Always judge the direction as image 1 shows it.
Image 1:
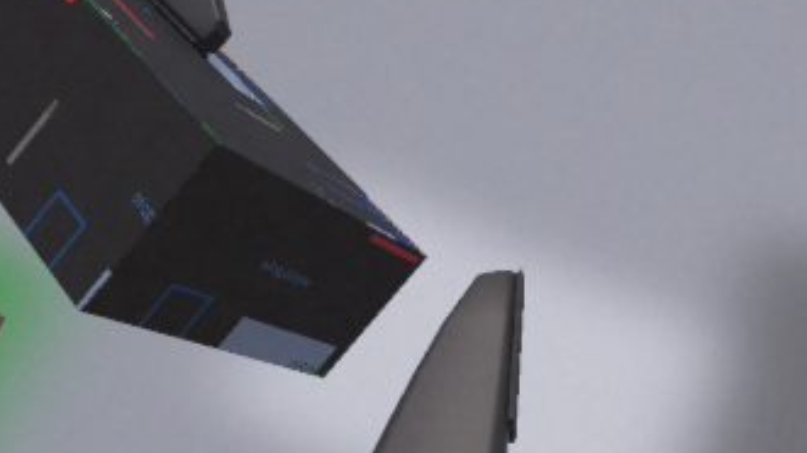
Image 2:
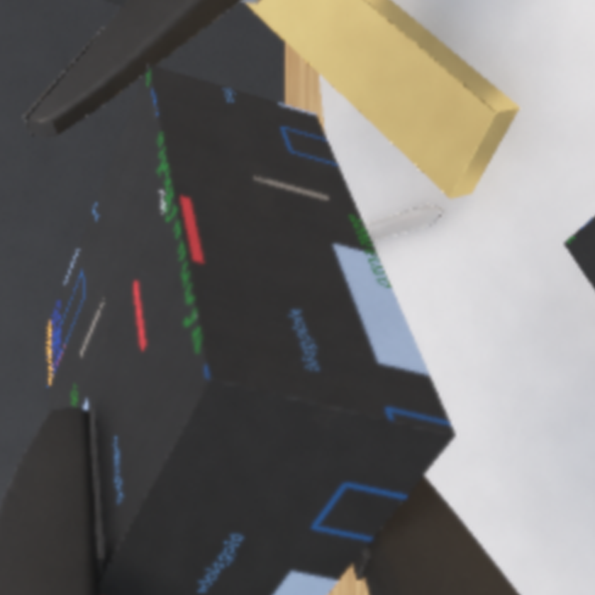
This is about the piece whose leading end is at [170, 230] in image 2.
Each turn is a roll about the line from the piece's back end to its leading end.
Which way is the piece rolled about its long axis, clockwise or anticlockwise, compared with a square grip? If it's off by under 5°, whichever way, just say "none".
anticlockwise
